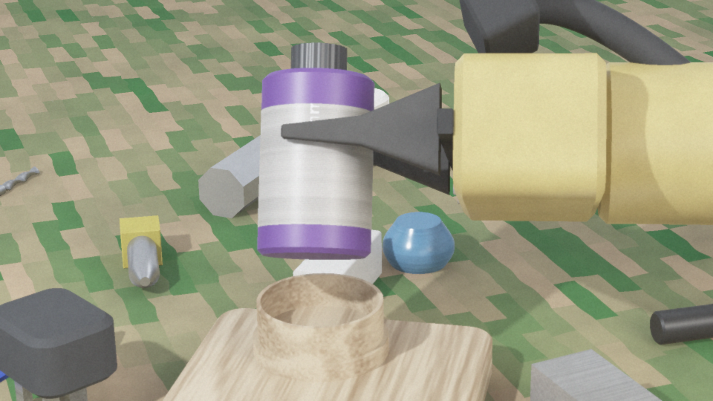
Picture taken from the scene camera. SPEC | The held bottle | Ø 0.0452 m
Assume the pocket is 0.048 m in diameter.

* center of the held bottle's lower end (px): (313,256)
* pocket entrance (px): (319,299)
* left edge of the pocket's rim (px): (260,301)
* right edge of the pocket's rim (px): (379,297)
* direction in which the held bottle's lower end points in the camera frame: [-0.02, 0.99, -0.11]
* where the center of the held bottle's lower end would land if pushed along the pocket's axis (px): (315,301)
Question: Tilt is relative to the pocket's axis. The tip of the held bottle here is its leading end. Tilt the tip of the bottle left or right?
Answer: Right
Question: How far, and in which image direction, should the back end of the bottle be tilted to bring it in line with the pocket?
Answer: 3.0° to the left
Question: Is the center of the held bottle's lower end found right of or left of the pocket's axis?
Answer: left
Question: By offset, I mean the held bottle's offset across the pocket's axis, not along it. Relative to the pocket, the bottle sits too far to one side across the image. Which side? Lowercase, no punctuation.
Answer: left
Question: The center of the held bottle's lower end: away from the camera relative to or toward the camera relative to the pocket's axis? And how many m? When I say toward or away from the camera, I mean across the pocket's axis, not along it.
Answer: toward, 0.002 m
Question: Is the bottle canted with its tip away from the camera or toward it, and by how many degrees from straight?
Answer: Tip toward the camera, 27.8°
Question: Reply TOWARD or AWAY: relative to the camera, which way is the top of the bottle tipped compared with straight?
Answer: AWAY
